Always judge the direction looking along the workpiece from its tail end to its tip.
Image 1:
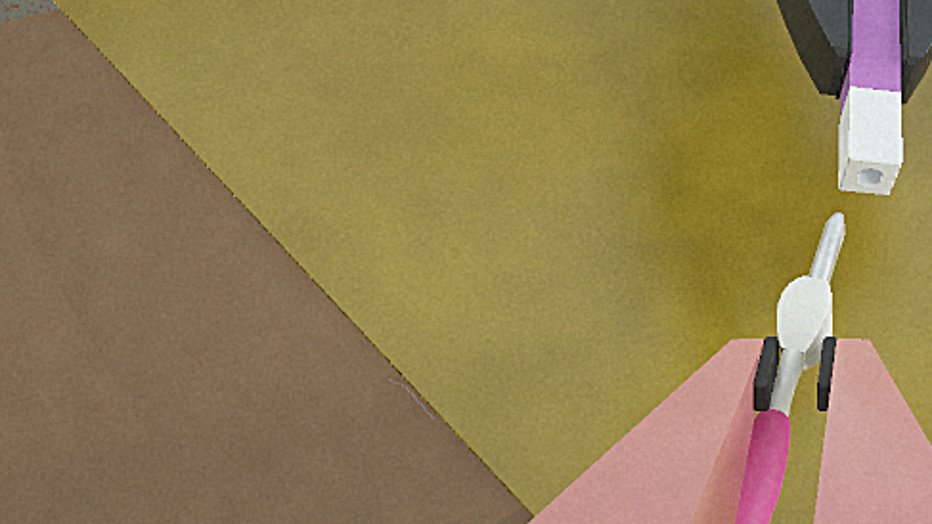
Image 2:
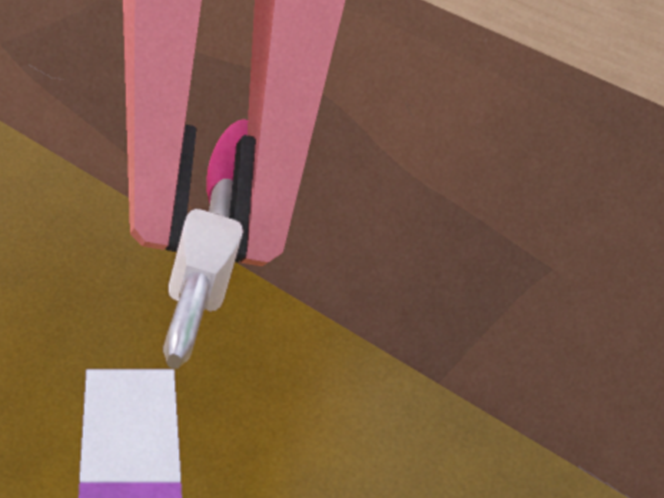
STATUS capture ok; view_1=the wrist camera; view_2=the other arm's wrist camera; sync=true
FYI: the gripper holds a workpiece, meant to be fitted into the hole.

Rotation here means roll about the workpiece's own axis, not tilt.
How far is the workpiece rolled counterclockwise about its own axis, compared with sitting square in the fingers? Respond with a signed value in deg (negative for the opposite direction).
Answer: 0
